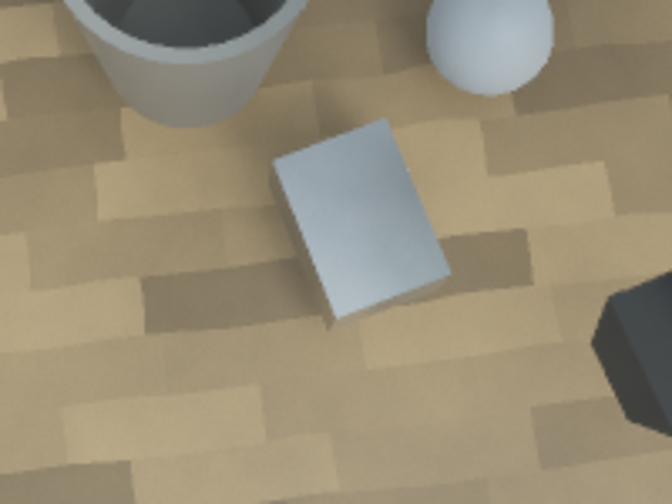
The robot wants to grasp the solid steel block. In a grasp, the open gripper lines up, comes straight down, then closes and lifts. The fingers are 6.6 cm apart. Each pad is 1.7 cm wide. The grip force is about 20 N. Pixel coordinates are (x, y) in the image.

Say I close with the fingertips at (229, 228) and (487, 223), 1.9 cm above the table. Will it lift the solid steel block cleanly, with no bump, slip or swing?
Yes
